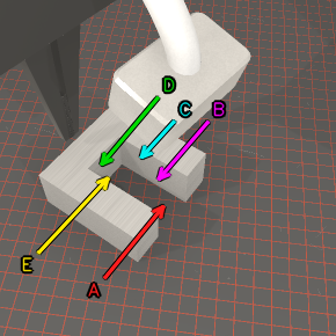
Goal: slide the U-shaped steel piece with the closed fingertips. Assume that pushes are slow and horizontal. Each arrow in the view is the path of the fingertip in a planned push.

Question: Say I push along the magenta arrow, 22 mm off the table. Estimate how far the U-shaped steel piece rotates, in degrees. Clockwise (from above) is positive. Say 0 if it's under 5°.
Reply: 24
